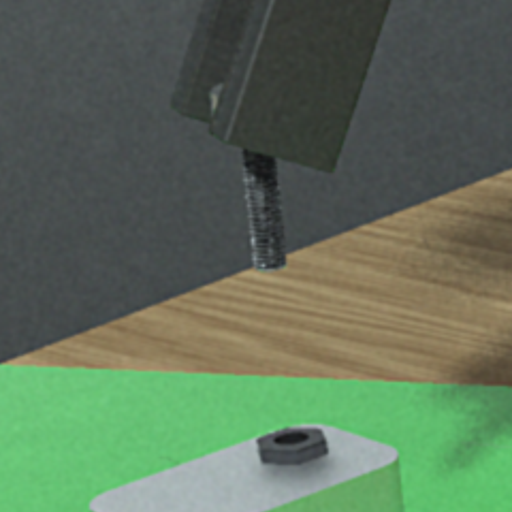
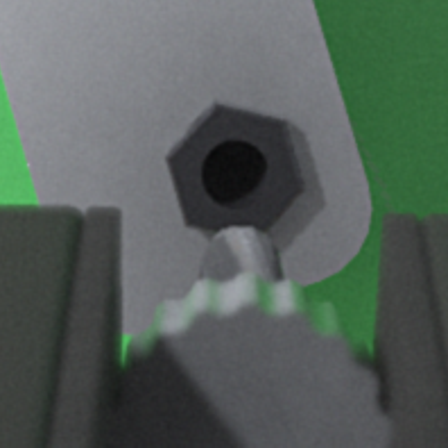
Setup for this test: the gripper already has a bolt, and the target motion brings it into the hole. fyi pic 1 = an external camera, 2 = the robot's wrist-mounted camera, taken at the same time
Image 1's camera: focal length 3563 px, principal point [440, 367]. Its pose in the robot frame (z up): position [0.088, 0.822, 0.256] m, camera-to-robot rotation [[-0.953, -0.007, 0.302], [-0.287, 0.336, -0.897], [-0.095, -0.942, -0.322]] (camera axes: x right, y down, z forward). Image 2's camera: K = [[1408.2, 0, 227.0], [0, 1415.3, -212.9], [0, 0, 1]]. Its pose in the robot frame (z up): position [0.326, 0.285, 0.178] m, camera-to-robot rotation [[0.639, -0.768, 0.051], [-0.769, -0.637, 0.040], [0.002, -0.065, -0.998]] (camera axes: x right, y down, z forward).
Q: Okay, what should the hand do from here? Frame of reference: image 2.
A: It's lined up and straight, so push it straight in.
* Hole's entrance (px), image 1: [291, 438]
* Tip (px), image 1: [271, 267]
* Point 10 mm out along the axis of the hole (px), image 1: [285, 385]
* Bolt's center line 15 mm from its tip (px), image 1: [262, 184]
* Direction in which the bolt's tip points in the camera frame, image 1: [0.09, 0.94, 0.32]
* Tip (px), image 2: [240, 267]
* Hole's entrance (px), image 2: [234, 174]
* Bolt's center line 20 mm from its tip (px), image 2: [244, 363]
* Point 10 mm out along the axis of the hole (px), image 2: [235, 197]
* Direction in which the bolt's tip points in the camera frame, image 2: [0.00, 0.06, 1.00]
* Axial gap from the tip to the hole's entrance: 32 mm
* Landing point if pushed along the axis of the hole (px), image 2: [237, 174]
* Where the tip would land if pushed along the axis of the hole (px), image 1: [291, 438]
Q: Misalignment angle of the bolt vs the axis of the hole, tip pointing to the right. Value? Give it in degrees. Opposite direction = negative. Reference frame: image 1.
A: -0.3
